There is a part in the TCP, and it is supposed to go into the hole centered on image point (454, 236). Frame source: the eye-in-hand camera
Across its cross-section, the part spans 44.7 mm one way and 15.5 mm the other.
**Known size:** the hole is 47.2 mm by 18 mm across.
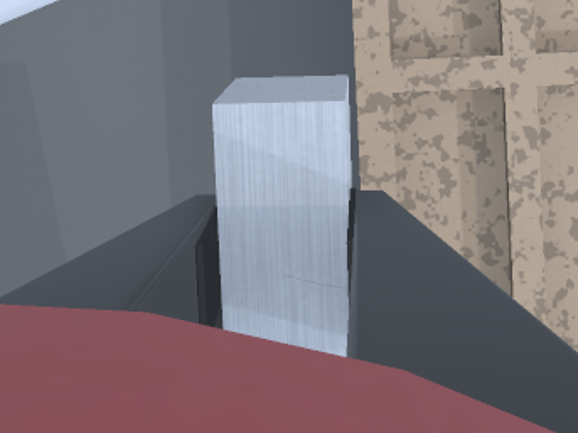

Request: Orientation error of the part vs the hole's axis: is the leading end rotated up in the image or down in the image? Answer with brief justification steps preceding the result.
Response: Leading end at (298, 234)
20 mm back along its center line: (289, 271)
If it were straight, that would be at (287, 250)
The difference has a component of 21.4 px down in the image
At about 7.97 px/mm, that's 21.4 / 7.97 = 2.7 mm
Its tail end leans asin(2.7 / 20) = 8° that way, so its leading end points up in the image
Final answer: Up

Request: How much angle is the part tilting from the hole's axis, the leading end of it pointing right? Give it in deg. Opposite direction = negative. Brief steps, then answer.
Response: Leading end at (298, 234)
20 mm back along its center line: (289, 271)
If it were straight, that would be at (287, 250)
The difference has a component of 2.1 px right
At about 8.0 px/mm, that's 2.1 / 8.0 = 0.3 mm
Its tail end leans asin(0.3 / 20) = 1° that way, so its leading end points left
Final answer: -1

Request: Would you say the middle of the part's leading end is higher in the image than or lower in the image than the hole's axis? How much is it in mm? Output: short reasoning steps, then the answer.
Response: Leading end at (298, 234), hole at (454, 236)
Gap along the axis ≈ 24.5 mm
Pushed straight in, it lands at (308, 218)
Its miss has a component of 18.6 px up in the image
Scale that way ≈ 6.19 px/mm
Offset = 18.6 / 6.19 = 3.0 mm
Final answer: 3.0 mm higher

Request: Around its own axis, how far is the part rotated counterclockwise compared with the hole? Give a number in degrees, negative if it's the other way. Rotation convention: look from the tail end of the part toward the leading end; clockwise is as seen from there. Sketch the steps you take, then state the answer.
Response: Across its leading end, its midline runs from (243, 235) to (353, 232)
Matched to the hole, that would run from (243, 236) to (353, 231)
So it's rolled about 1° clockwise
Final answer: -1
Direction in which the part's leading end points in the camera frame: [-0.01, -0.17, 0.99]
